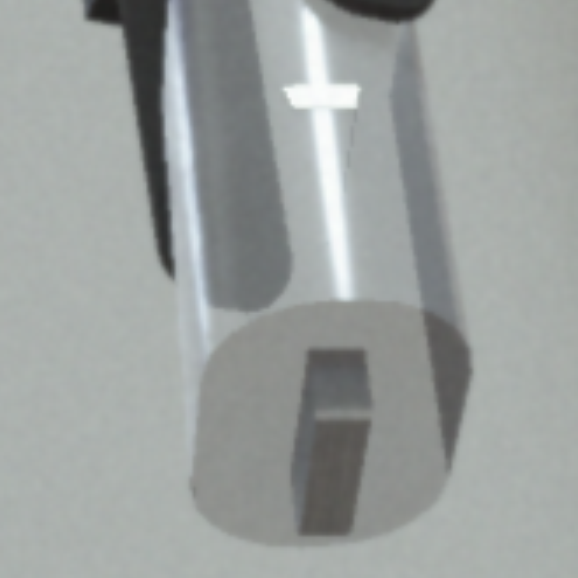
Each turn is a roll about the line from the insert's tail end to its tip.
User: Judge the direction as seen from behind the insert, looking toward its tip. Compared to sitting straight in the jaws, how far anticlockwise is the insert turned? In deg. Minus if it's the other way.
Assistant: -16.6

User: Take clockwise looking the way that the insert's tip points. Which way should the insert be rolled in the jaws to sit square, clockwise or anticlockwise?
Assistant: anticlockwise

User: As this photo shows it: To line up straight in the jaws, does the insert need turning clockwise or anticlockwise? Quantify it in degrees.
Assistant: clockwise, 16.6 deg

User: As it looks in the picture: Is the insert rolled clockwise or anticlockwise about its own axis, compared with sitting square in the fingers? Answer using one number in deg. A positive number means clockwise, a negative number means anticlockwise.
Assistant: -16.6
